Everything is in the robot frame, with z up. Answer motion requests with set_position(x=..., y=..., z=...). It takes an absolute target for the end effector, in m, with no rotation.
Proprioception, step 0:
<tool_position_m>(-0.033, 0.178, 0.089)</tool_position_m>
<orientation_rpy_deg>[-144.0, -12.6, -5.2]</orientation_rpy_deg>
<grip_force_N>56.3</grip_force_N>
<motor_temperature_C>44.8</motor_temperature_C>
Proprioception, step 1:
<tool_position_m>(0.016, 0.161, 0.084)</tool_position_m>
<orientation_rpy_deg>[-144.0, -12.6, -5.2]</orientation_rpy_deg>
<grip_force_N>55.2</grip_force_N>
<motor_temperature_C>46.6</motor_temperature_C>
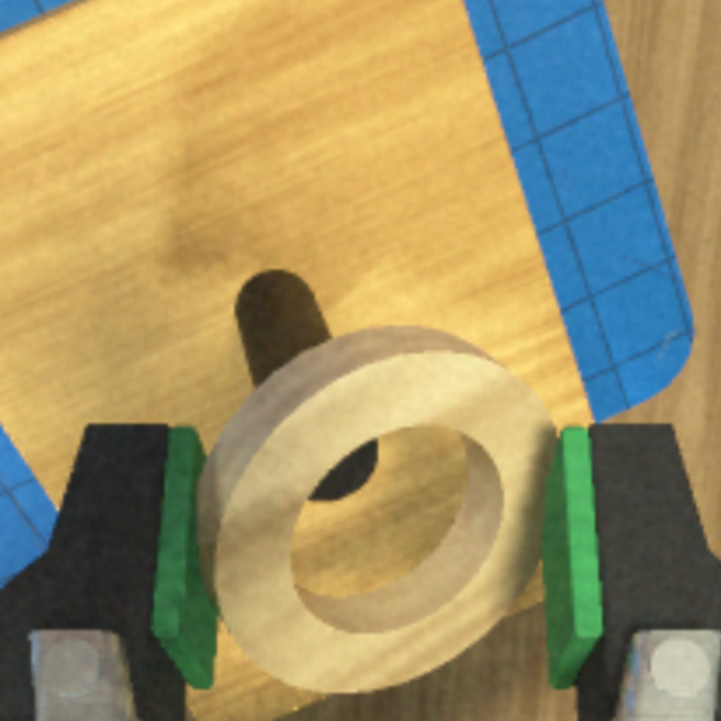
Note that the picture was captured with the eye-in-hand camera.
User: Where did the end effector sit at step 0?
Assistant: (-0.033, 0.178, 0.089)
